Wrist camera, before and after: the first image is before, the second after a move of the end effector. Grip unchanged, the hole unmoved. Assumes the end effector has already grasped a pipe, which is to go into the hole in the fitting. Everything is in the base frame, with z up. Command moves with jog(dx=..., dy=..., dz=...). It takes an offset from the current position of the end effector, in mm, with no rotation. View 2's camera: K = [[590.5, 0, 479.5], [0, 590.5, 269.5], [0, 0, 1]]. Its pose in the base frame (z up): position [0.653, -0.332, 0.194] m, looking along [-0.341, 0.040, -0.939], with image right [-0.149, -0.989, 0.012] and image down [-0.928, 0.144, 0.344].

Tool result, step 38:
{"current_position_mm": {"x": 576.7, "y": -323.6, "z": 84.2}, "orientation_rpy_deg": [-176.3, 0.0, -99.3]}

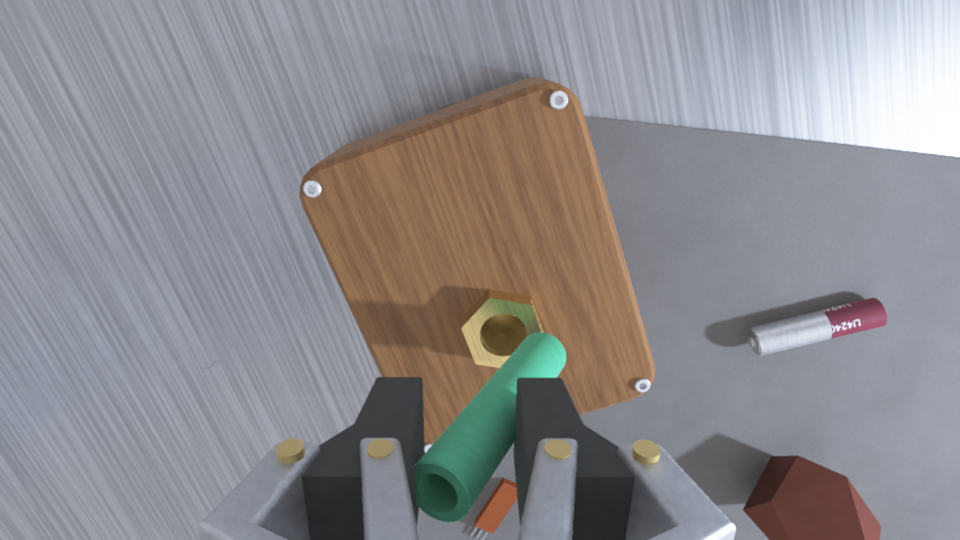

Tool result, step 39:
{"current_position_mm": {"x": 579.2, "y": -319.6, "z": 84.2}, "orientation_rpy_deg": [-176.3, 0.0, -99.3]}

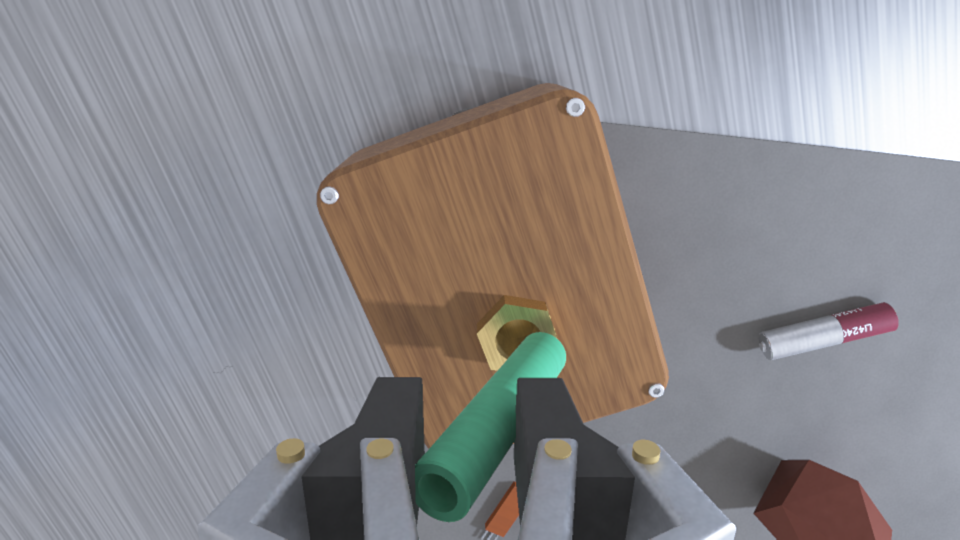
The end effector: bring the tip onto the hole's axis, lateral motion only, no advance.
jog(dx=1.9, dy=6.1, dz=0.0)
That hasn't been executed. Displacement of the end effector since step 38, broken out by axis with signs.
{"x": 2.5, "y": 4.0, "z": 0.0}
